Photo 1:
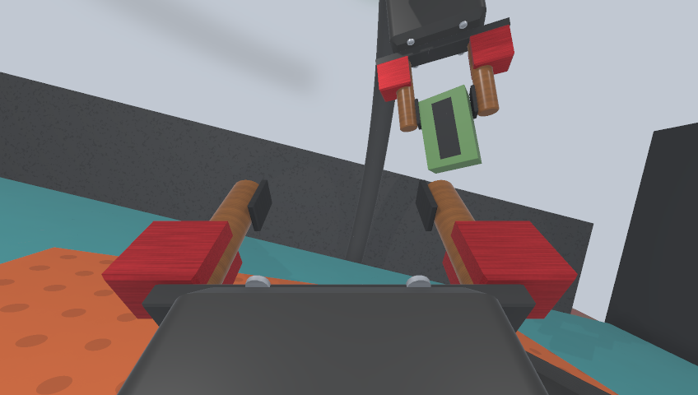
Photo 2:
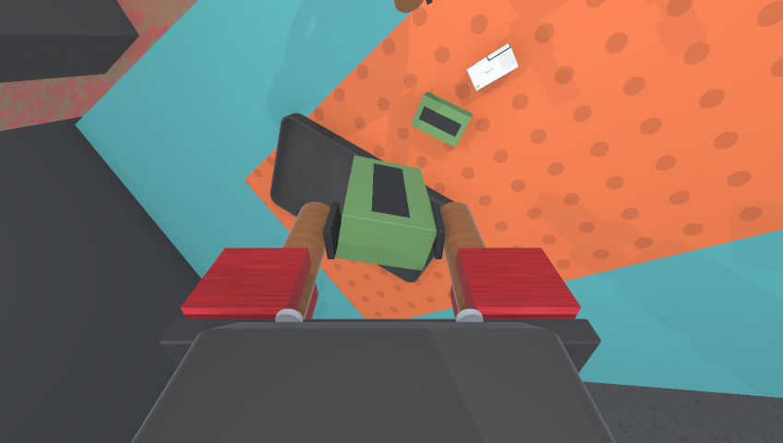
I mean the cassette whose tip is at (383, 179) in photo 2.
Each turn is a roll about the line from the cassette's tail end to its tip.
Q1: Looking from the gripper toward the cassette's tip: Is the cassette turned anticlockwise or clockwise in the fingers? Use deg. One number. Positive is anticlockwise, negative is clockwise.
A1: -13

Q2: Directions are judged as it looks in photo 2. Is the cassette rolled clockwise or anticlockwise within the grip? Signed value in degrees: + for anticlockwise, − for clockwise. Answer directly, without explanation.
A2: -13

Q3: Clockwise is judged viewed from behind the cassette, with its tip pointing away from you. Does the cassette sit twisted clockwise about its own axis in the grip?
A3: Yes
